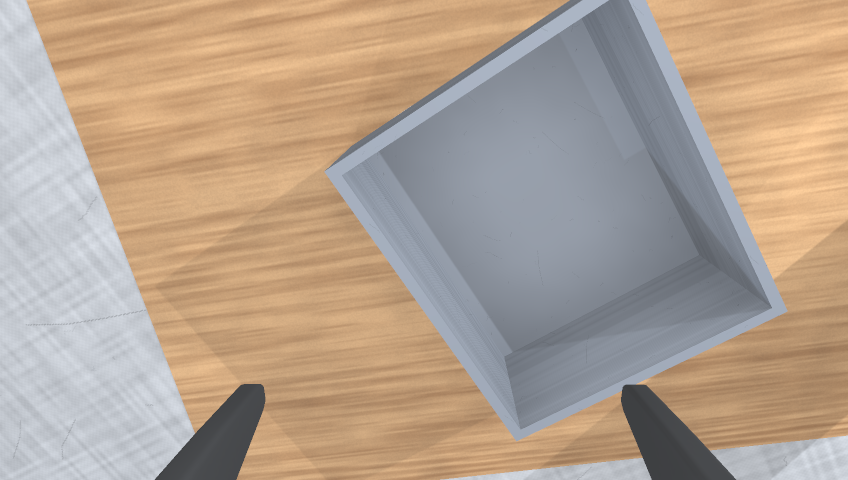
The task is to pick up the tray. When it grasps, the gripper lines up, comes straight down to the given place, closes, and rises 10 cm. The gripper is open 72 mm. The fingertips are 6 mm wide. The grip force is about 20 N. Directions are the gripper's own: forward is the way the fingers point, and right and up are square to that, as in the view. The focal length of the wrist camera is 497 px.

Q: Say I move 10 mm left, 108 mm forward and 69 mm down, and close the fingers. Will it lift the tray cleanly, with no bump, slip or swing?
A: No.

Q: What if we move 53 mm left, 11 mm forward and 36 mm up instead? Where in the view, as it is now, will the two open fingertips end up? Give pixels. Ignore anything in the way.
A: (4, 208) and (355, 205)

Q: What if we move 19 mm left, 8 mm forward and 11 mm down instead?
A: (199, 413) and (516, 414)

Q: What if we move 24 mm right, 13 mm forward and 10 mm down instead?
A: (390, 395) and (702, 395)
